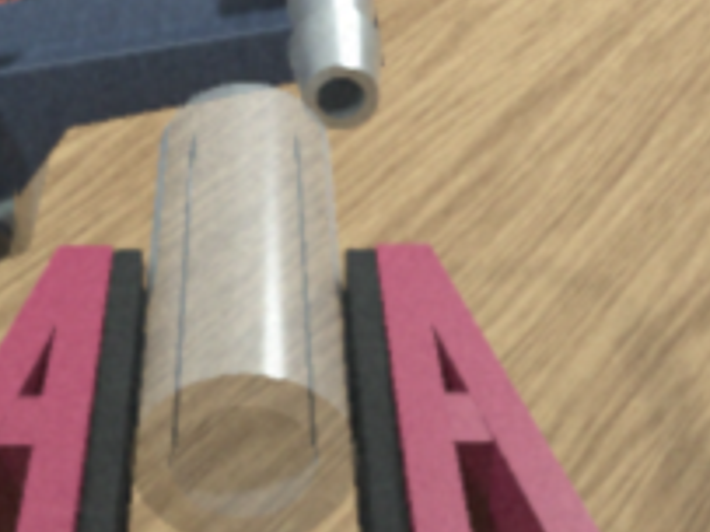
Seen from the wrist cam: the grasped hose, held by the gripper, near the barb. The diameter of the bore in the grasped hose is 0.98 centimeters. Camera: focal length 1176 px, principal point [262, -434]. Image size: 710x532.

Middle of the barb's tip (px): [340, 97]
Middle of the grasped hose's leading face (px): [244, 153]
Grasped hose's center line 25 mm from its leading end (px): [244, 430]
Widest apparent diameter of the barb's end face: 78 px
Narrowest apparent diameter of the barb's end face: 65 px
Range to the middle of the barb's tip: 12.1 cm
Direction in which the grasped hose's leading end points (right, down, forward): [-0.01, -0.27, 0.96]
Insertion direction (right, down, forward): [-0.01, -0.27, 0.96]
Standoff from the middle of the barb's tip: 6.6 mm
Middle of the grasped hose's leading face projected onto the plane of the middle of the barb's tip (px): [244, 100]
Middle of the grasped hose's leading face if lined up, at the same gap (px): [346, 150]
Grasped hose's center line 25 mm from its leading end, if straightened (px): [244, 430]
